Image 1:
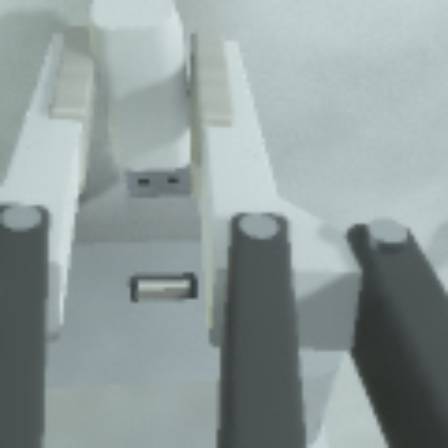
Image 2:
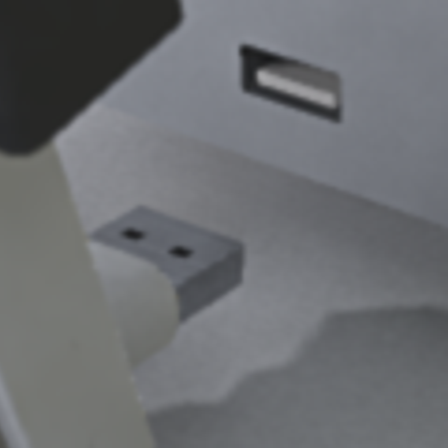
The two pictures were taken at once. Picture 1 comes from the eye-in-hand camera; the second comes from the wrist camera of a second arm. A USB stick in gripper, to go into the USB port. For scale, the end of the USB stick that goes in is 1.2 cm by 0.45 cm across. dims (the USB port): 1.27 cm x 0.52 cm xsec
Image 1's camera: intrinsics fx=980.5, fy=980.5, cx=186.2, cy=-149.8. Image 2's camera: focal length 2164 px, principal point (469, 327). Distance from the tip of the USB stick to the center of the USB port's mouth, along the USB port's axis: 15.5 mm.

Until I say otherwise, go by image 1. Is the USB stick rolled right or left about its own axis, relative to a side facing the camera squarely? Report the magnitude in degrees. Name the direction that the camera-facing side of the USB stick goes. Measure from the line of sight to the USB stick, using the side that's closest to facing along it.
left, 9.3 degrees
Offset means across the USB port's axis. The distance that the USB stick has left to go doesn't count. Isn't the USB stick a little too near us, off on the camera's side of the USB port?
No
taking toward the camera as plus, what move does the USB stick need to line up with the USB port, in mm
+10.5 mm
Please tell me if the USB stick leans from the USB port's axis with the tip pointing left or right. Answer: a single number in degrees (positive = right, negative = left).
7.8
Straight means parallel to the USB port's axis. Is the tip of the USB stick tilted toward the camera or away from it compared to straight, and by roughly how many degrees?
Away from the camera, 5.8°
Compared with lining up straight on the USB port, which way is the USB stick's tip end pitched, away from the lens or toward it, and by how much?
Away from the lens, 5.8°
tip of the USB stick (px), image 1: (161, 186)
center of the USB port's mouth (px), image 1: (163, 287)
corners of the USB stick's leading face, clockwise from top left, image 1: (129, 177), (193, 174), (193, 196), (128, 199)
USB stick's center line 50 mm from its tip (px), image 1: (131, 9)
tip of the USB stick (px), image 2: (191, 244)
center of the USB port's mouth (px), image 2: (290, 83)
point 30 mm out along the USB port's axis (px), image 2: (63, 195)
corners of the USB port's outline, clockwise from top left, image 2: (239, 41), (341, 74), (342, 125), (241, 91)
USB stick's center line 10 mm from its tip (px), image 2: (127, 282)
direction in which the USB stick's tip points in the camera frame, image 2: [0.47, -0.37, 0.80]
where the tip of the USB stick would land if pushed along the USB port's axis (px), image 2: (298, 184)
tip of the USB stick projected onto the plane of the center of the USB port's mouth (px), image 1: (157, 236)
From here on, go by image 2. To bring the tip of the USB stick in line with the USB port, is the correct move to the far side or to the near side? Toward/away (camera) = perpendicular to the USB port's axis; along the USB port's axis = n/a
near side
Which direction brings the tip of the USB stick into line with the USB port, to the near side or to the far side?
near side
